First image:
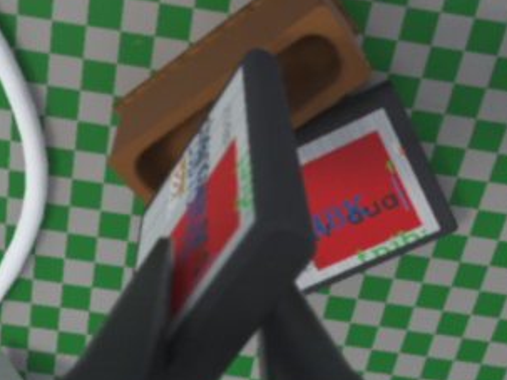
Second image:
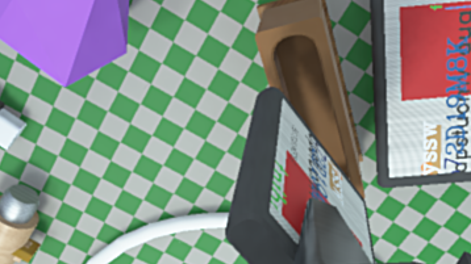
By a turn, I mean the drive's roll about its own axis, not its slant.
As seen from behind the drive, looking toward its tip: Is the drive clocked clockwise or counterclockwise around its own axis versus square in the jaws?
clockwise

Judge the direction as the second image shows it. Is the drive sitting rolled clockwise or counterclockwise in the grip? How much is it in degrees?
clockwise, 31°

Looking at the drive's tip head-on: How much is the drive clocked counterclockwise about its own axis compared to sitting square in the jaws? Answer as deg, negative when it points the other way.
31
